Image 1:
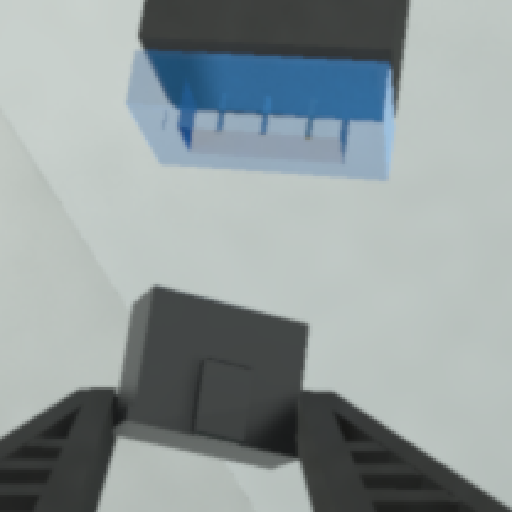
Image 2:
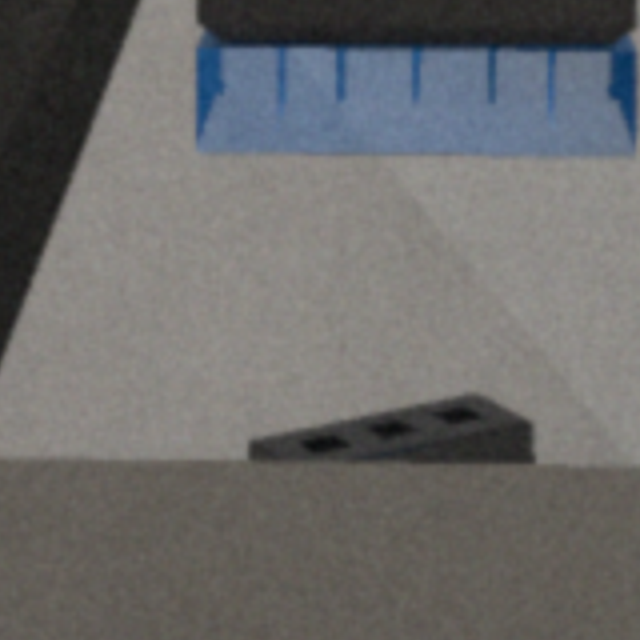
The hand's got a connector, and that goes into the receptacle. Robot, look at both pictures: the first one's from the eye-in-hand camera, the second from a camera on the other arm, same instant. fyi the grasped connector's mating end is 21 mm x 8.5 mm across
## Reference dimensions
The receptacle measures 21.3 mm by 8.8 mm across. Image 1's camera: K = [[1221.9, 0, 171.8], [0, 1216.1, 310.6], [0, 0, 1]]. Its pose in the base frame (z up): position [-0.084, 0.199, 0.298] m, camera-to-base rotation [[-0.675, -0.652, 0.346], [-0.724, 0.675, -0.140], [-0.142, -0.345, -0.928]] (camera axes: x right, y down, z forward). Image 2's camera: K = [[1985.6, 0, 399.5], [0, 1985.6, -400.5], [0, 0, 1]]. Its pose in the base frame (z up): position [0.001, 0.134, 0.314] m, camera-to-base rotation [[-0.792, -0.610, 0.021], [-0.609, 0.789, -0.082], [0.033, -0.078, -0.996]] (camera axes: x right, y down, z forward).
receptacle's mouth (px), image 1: (261,145)
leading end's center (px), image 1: (220,312)
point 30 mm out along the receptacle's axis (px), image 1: (229,364)
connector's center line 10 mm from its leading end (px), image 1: (210,387)
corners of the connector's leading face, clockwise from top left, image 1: (132,301), (153,283), (309,323), (282,339)
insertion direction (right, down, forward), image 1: [0.15, -0.96, 0.23]
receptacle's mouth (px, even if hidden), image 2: (416,119)
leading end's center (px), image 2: (392,429)
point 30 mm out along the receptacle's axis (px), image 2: (413,495)
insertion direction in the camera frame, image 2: [0.01, -1.00, -0.02]
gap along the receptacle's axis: 24 mm
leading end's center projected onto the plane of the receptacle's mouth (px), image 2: (394,126)
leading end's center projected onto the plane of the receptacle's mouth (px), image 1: (246,138)
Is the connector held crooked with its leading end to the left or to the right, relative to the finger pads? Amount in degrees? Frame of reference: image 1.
7 deg right
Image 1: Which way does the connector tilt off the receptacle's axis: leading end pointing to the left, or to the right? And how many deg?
1 deg left
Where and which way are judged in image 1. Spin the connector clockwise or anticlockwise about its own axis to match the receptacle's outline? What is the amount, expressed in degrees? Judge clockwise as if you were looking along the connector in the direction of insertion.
30 deg anticlockwise
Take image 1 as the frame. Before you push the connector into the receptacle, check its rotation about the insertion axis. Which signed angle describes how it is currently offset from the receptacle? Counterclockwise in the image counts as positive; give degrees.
-30°
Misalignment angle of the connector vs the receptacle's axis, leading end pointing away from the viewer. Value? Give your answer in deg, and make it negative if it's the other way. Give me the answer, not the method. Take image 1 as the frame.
5
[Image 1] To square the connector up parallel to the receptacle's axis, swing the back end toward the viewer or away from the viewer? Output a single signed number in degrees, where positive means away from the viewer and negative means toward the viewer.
5
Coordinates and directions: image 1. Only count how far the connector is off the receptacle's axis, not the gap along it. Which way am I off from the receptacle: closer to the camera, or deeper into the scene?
Closer to the camera.
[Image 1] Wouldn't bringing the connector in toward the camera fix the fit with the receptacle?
No
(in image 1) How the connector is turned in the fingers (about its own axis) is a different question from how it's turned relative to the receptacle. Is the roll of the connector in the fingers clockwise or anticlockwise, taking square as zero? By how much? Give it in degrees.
21 deg clockwise
